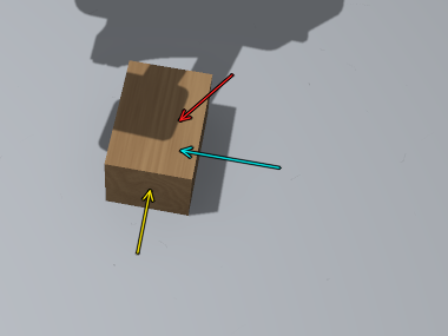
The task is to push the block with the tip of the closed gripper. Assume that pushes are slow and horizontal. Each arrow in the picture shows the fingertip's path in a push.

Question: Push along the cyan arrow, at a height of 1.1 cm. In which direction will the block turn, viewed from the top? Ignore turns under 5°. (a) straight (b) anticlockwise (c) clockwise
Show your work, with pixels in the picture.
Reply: The push goes from (279, 167) to (181, 150).
In the picture, it goes mostly left.
The center of mass is at (158, 138). Projected to the push's height, it's at (158, 146).
The push's line passes through the center of mass.
Pushing left, through the center of mass, slides it with almost no turn.
Answer: a
